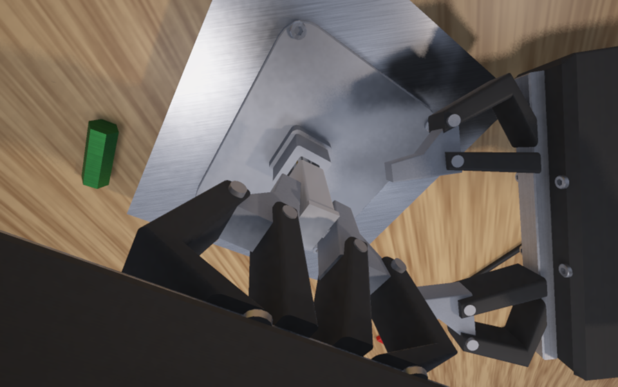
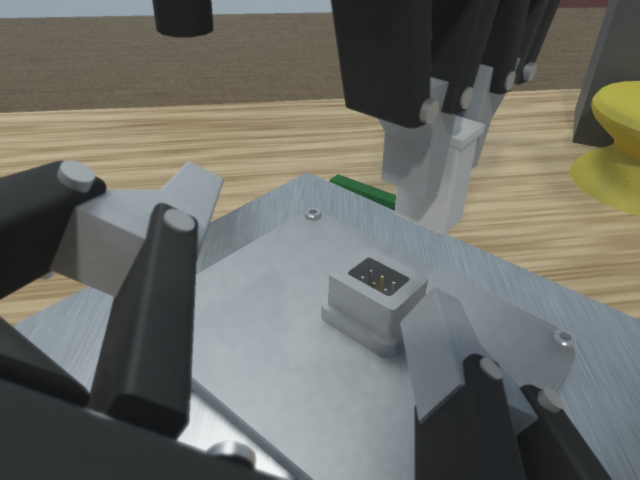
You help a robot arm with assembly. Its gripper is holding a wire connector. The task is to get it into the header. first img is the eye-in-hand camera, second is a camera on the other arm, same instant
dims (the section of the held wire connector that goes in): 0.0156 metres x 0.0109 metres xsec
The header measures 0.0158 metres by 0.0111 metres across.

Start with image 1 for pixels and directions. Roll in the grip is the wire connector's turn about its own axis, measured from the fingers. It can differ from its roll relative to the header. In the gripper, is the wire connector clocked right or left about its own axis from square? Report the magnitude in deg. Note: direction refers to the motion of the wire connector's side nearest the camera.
0 degrees
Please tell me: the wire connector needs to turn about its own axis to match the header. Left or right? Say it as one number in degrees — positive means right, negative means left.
+2
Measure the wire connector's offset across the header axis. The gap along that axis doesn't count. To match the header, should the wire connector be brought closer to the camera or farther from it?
Farther
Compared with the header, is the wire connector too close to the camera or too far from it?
Too close
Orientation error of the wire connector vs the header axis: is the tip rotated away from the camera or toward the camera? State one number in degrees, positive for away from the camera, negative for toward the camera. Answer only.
-1
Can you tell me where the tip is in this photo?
(302, 179)
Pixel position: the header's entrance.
(301, 173)
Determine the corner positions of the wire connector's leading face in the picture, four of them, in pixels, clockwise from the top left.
(300, 158), (324, 169), (303, 197), (280, 188)
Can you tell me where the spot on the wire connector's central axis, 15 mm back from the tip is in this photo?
(306, 203)
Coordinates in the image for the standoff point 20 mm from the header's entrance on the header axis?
(304, 199)
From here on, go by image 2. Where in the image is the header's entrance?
(378, 276)
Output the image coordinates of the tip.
(427, 216)
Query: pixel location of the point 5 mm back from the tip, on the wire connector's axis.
(430, 201)
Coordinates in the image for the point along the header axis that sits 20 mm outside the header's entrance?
(384, 219)
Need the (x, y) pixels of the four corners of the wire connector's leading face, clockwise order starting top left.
(392, 214), (413, 198), (463, 217), (443, 236)
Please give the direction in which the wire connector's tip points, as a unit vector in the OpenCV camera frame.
[0.00, 0.79, 0.61]
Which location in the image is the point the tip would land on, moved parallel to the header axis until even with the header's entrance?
(417, 277)
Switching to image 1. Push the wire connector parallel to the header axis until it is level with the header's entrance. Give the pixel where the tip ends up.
(299, 152)
